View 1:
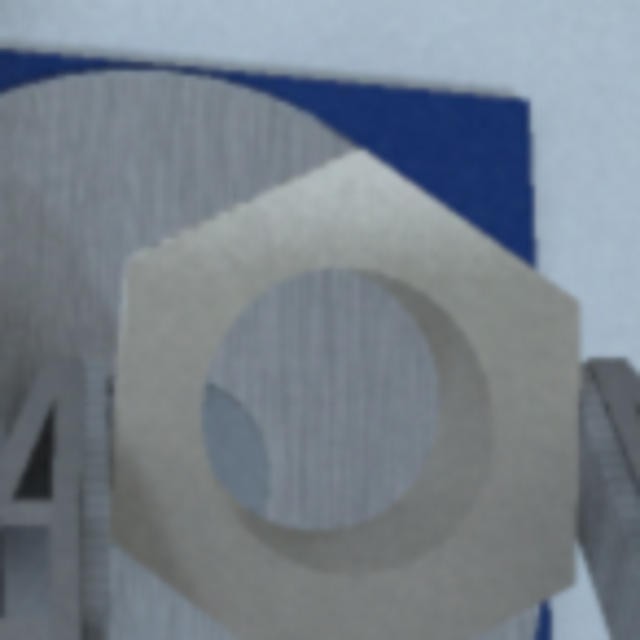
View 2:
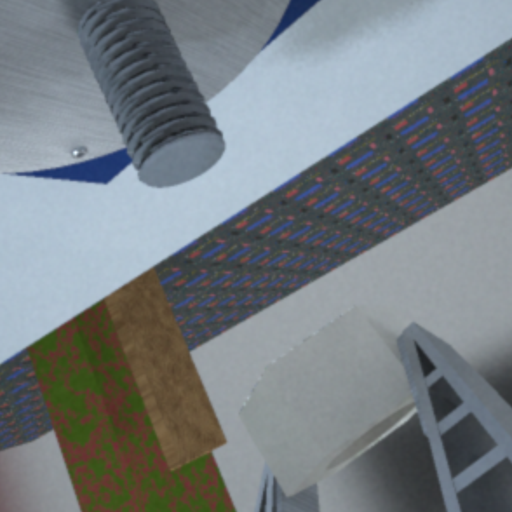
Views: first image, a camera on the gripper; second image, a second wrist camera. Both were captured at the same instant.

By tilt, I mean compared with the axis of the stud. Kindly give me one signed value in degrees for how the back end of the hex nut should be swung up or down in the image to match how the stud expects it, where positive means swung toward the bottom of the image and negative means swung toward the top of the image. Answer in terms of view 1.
-6°
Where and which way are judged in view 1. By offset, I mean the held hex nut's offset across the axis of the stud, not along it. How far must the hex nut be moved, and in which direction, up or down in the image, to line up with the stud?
8 mm down
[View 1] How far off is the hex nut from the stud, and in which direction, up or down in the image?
8 mm up
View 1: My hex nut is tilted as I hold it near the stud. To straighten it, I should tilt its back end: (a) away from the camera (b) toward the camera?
a
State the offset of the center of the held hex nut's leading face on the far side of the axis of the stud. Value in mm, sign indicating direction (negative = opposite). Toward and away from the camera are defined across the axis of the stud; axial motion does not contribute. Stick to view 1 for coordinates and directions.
-4
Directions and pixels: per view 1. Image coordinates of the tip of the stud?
(186, 473)
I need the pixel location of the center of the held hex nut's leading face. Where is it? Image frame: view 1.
(313, 395)
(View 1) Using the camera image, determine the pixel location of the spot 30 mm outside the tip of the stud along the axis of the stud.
(282, 493)
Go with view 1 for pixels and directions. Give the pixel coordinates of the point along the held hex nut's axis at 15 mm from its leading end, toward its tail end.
(343, 415)
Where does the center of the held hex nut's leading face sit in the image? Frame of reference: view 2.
(317, 358)
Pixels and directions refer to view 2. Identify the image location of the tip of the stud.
(184, 164)
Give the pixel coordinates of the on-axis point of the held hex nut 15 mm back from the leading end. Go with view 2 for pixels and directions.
(365, 426)
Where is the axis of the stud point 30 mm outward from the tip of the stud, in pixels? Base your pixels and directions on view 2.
(245, 293)
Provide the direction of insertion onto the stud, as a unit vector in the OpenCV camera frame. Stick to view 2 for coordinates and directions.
[-0.43, -0.85, 0.31]
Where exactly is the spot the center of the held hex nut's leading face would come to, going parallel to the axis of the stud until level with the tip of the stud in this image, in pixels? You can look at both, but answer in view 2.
(219, 159)
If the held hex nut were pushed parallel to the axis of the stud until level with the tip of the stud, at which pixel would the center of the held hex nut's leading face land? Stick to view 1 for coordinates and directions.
(158, 389)
